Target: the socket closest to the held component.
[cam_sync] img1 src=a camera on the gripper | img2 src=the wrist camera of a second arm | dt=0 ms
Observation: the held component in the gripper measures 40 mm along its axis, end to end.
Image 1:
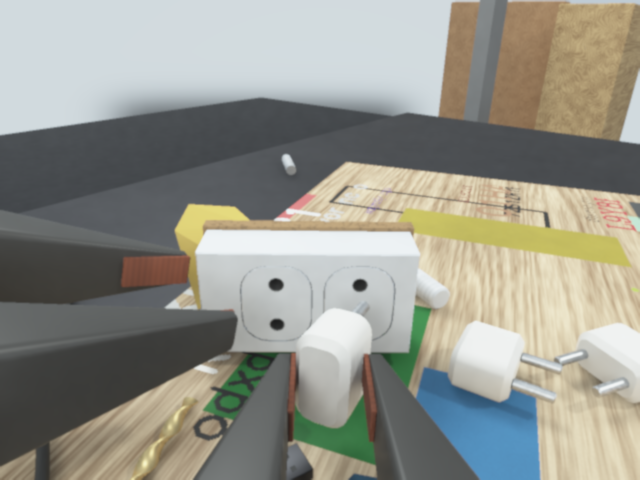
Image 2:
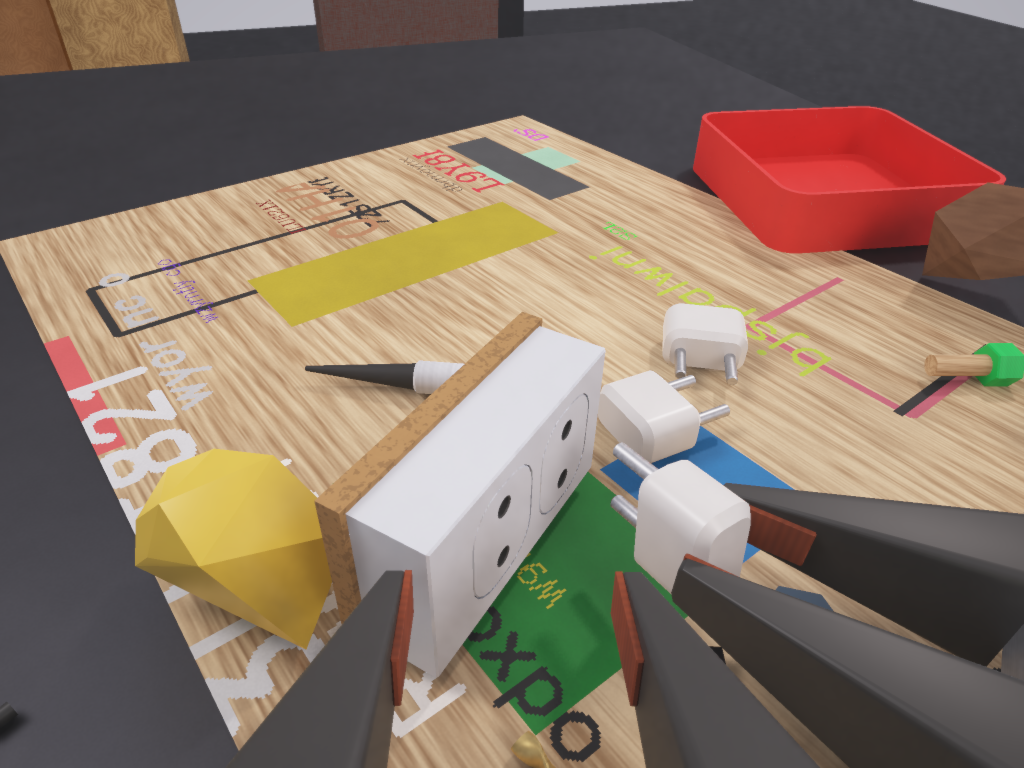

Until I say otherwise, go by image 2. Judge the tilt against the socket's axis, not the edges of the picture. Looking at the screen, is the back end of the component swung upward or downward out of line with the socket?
downward
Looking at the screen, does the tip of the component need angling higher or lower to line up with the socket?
Lower
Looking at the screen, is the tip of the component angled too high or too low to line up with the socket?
Too high
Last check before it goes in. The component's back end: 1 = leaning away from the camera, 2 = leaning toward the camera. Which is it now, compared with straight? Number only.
2
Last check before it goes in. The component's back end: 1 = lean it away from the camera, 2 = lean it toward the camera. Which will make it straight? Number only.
1
